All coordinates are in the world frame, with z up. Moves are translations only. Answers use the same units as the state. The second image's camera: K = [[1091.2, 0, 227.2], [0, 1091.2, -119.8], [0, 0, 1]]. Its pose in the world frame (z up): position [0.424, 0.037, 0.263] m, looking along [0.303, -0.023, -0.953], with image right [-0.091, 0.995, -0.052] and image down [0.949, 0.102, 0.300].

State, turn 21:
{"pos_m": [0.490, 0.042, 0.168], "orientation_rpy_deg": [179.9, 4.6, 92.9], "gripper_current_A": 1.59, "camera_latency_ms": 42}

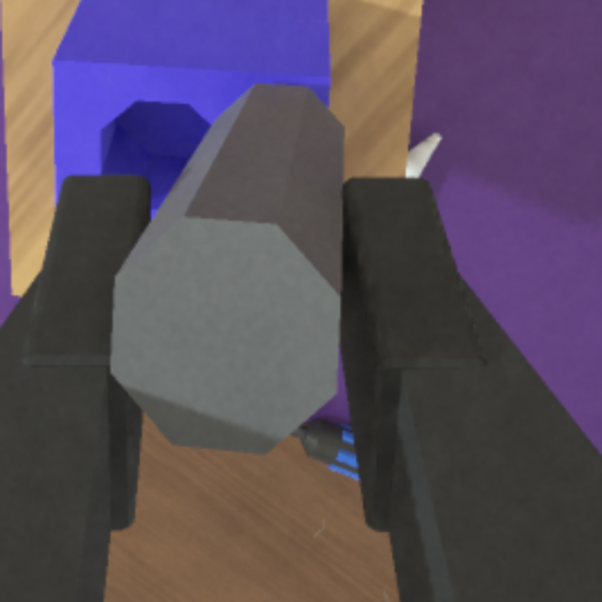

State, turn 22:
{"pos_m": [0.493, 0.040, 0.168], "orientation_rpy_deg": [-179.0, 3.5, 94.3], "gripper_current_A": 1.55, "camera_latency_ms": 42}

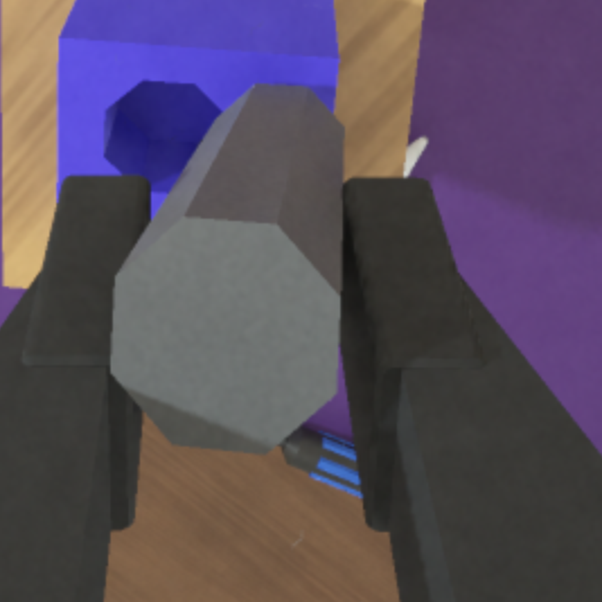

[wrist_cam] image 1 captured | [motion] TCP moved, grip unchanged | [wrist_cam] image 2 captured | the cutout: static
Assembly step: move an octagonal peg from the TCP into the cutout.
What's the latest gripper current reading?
1.55 A
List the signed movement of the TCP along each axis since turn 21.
[0.003, -0.002, 0.000]
